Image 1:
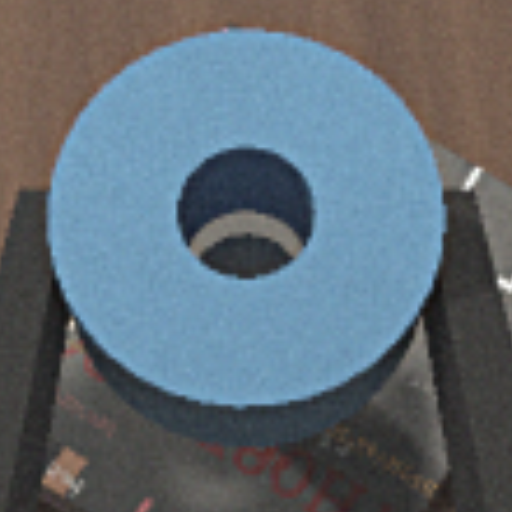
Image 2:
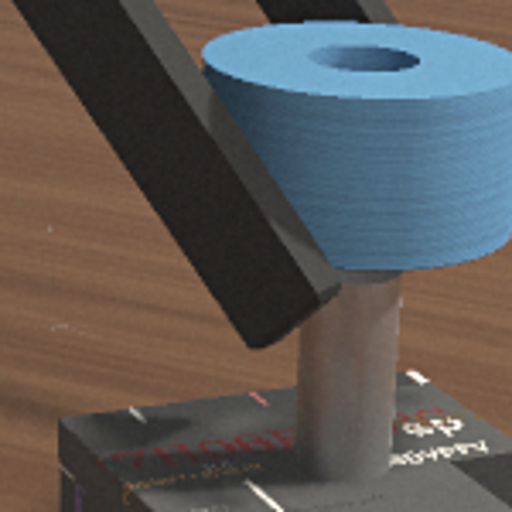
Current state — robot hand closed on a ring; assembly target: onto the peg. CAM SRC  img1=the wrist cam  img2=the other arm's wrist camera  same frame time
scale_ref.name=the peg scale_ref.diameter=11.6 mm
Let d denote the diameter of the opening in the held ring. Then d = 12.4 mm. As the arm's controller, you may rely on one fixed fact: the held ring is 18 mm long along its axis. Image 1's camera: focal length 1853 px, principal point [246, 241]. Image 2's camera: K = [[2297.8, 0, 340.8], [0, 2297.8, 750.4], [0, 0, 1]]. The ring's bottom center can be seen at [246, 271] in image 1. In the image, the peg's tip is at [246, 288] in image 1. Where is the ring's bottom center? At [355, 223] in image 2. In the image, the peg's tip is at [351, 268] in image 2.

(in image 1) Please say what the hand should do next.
It's lined up and straight, so push it straight on.
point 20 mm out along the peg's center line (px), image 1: [246, 226]
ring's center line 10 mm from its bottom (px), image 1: [246, 240]
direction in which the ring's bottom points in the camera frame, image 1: [0.00, 0.30, 0.95]
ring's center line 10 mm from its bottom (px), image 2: [359, 135]
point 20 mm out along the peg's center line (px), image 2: [360, 92]
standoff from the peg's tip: 5 mm
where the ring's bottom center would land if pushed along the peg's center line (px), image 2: [353, 268]
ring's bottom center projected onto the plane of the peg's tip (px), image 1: [246, 286]
